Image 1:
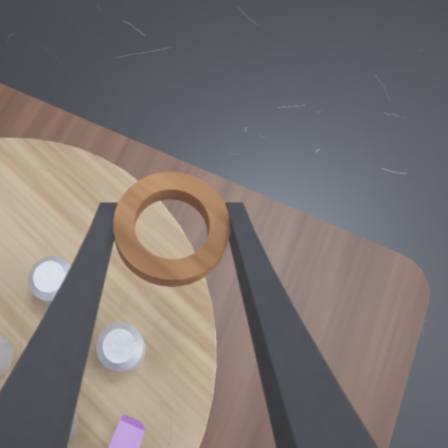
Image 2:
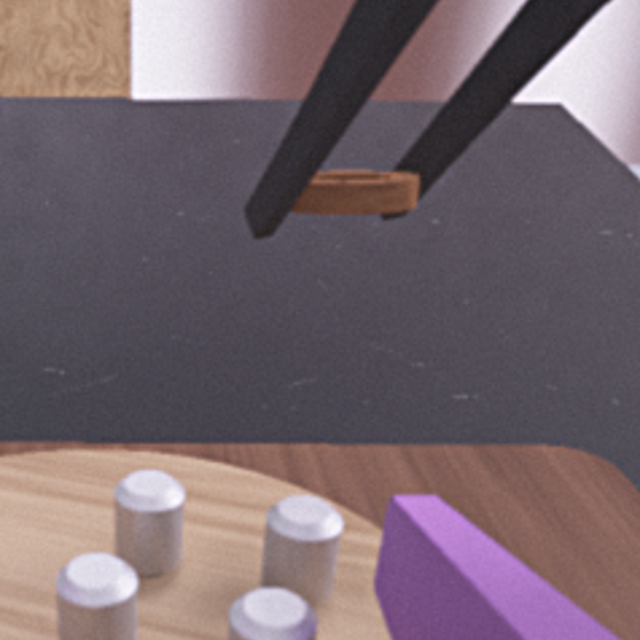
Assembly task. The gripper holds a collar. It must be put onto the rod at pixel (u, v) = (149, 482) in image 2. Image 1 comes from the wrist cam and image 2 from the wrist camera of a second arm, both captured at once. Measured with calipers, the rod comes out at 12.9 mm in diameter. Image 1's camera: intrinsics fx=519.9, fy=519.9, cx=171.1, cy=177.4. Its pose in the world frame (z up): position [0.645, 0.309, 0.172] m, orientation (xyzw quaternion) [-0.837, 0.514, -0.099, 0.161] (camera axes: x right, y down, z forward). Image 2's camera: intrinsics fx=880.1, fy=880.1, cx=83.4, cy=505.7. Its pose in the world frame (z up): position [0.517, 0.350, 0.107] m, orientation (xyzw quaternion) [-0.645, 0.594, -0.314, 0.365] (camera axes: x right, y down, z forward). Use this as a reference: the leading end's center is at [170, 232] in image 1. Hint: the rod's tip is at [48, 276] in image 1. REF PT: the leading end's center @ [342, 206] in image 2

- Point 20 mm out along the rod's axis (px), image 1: [31, 260]
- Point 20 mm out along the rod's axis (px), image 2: [150, 382]
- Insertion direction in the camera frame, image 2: [0.03, 0.84, 0.54]
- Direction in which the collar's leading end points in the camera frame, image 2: [0.03, 0.91, 0.42]
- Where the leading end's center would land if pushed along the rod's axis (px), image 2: [312, 444]
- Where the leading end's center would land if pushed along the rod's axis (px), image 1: [171, 275]

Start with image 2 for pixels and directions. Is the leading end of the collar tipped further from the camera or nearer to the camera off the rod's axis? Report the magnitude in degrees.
Nearer, 8°

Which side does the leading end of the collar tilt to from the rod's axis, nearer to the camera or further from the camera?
Nearer

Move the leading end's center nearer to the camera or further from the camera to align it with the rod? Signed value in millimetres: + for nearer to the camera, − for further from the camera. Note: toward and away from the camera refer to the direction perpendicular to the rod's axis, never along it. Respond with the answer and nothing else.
18.5

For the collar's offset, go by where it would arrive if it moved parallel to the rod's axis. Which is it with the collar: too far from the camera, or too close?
Too far from the camera, 18.5 mm.

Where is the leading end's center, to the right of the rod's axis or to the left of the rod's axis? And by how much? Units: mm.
Right, 29.7 mm

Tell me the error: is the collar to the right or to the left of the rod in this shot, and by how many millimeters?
To the right, 29.7 millimeters
